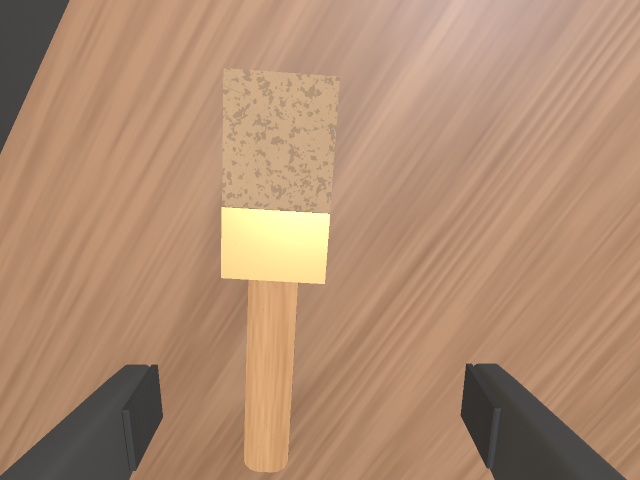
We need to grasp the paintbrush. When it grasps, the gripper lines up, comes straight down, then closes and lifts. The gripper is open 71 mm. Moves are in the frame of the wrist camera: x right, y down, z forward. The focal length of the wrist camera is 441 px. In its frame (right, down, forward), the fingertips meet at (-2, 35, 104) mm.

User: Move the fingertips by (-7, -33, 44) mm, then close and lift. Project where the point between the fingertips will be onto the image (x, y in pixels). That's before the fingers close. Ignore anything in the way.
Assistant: (294, 247)

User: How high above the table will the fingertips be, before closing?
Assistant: 21 mm

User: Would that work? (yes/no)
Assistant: no

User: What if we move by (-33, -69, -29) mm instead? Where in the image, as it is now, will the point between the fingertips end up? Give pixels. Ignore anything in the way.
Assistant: (113, 44)

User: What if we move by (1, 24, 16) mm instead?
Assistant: (315, 459)
